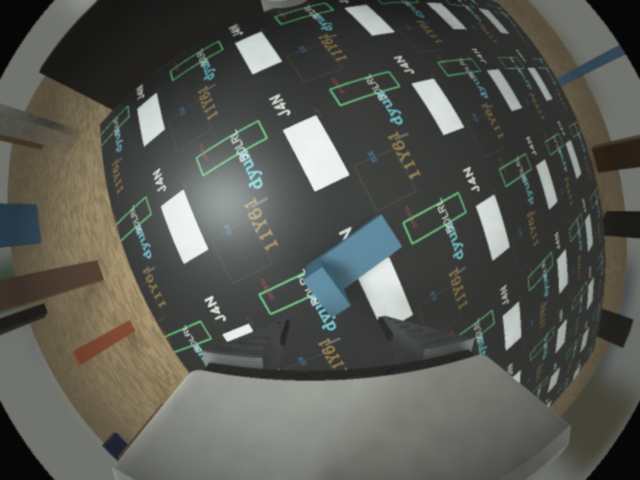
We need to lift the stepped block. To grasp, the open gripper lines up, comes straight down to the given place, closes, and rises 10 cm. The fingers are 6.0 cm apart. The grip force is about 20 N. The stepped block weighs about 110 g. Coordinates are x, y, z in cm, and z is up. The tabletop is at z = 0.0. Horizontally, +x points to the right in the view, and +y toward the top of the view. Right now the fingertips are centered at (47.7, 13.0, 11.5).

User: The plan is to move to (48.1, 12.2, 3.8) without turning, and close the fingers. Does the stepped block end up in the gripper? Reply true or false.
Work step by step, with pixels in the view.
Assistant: Open fingertips: (302, 297) and (361, 295)
Their height above the table: 3.8 cm
Way in: clear.
The fingers overlap it by 3.2 cm from their tips.
Width at the pads: 2.5 cm
Once gripped, the pads press on it about 10° from head-on.
Weight: about 110 g
Center of mass: (344, 266), 3.1 cm horizontally from the middle of where it's gripped
The pads can hold that.
Answer: true

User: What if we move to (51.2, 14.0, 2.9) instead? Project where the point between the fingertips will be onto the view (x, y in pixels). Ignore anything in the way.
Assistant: (361, 277)

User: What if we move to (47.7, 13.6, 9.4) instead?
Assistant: (332, 303)

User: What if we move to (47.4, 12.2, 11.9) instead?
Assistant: (330, 334)

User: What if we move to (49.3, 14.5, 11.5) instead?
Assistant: (358, 299)
